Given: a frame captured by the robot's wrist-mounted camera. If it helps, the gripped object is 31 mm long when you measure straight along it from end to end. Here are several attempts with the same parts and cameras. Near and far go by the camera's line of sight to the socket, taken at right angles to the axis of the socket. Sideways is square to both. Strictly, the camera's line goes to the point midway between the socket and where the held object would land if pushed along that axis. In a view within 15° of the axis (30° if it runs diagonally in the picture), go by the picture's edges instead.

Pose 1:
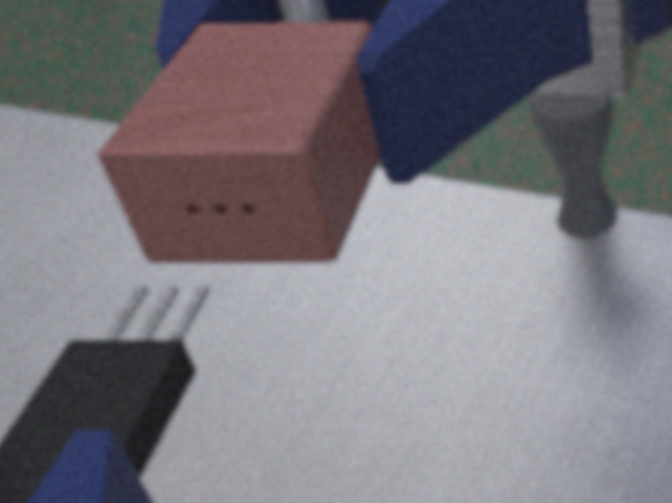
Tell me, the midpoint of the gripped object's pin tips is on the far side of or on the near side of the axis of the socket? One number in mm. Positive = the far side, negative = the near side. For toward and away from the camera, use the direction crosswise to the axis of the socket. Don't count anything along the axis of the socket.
0

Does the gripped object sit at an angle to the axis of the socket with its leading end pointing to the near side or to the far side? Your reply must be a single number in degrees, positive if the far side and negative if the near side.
0.0

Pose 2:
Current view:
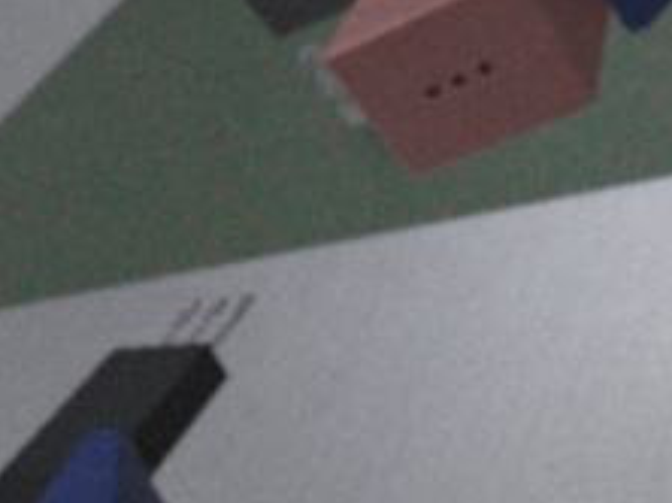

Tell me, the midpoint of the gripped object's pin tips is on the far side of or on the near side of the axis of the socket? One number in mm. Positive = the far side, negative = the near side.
23

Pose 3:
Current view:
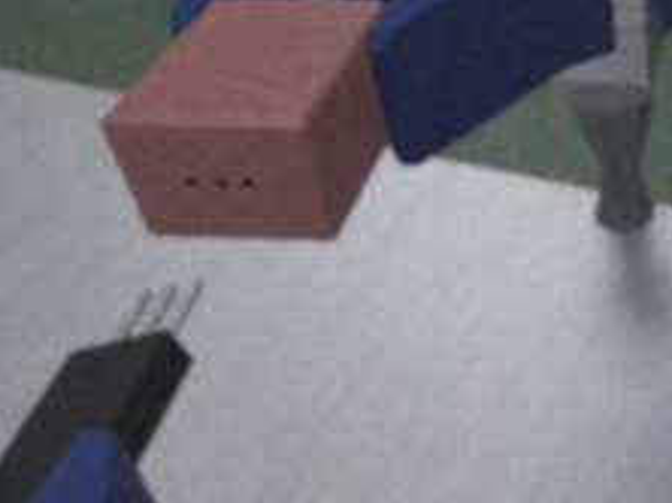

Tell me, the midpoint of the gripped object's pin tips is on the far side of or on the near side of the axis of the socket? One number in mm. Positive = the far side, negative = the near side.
2

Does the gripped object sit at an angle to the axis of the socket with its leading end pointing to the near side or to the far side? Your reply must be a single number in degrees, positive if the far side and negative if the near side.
2.2

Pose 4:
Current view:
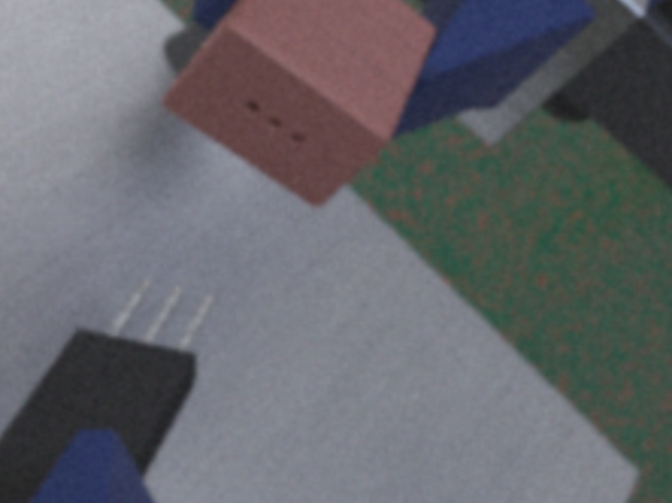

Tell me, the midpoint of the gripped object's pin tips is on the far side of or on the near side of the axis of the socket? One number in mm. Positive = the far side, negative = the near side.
2

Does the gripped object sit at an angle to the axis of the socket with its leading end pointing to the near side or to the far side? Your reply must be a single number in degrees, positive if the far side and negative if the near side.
0.2

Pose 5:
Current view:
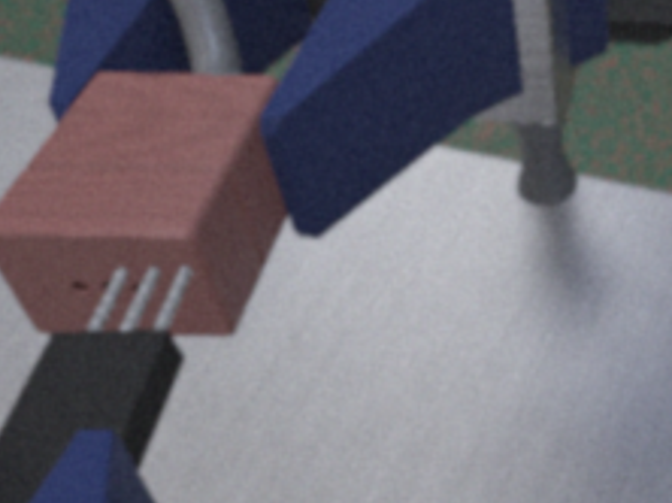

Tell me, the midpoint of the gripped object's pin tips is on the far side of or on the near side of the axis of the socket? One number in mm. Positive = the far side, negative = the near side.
-9

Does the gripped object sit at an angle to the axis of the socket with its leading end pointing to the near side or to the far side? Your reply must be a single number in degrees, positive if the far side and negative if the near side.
-1.0

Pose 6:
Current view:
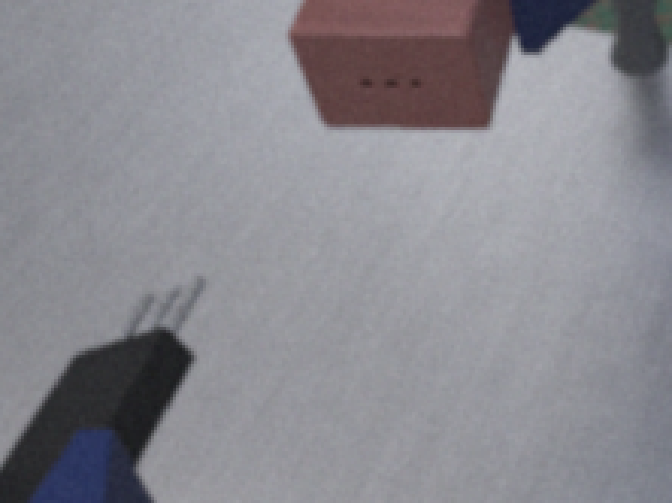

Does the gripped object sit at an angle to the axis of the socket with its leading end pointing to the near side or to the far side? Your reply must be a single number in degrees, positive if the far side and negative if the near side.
9.4

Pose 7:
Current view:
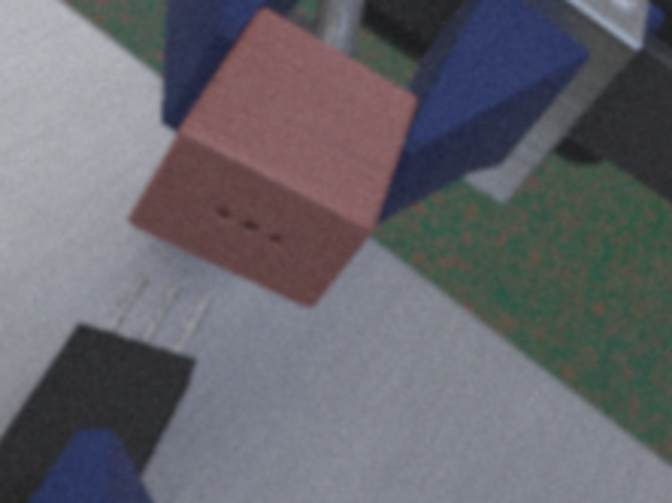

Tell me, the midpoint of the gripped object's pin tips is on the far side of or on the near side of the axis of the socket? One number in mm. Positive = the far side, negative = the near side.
0

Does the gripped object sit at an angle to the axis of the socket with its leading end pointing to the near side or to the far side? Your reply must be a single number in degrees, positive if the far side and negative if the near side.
-1.9
